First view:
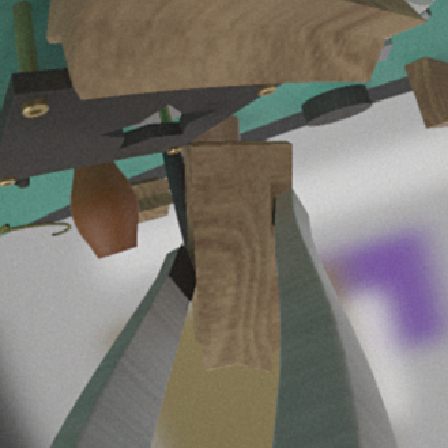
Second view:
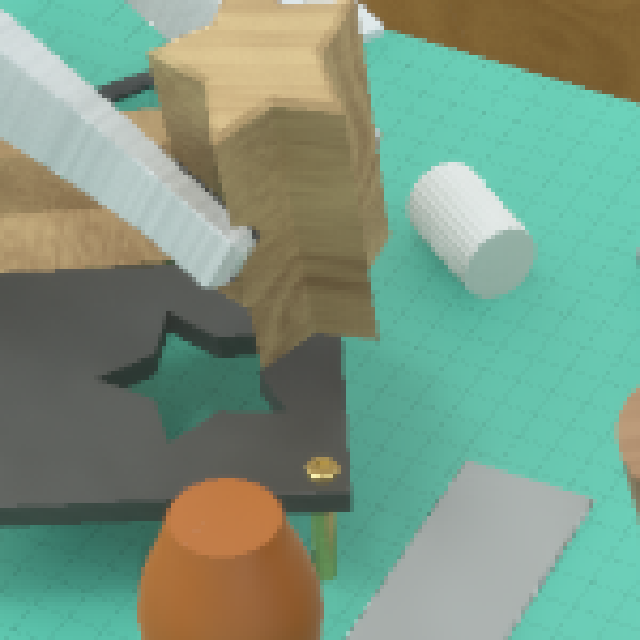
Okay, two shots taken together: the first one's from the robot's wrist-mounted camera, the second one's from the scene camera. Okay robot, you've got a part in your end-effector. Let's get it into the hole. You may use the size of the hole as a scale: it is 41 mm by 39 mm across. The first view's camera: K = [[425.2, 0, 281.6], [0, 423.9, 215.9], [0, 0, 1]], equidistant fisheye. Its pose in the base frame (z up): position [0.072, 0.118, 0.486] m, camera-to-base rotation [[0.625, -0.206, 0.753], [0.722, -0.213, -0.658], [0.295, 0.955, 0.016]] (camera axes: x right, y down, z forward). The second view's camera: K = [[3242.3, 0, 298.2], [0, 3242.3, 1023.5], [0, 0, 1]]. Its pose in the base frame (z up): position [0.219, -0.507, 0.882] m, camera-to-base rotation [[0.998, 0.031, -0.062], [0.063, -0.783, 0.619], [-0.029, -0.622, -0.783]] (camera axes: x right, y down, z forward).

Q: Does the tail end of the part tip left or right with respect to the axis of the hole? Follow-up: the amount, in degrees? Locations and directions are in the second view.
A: 5 degrees left
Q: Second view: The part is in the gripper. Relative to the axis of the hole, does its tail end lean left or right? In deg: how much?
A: 5 degrees left
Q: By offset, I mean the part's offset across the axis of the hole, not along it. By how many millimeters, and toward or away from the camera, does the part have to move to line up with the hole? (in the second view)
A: 11.1 mm toward the camera.
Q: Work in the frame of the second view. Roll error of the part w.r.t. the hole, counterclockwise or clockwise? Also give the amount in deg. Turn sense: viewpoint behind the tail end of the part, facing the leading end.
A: 9 degrees clockwise
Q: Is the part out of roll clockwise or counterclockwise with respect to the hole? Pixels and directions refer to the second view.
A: Clockwise
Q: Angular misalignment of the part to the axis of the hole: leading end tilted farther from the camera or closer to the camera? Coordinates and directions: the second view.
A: Farther
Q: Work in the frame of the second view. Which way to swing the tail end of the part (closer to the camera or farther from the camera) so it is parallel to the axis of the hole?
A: Farther
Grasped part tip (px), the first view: (236, 140)
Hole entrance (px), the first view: (157, 127)
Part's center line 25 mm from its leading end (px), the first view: (237, 212)
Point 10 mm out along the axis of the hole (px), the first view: (165, 155)
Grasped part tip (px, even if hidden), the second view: (303, 288)
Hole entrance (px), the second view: (200, 374)
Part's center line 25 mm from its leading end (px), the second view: (290, 220)
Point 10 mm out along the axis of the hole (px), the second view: (198, 335)
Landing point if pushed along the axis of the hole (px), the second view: (305, 333)
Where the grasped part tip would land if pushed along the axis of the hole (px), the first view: (226, 109)
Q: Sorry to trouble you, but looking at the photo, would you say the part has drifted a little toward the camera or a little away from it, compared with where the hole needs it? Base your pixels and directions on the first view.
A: away
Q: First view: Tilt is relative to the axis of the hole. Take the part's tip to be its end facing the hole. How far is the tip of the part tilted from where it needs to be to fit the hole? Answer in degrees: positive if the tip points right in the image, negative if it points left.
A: +15°
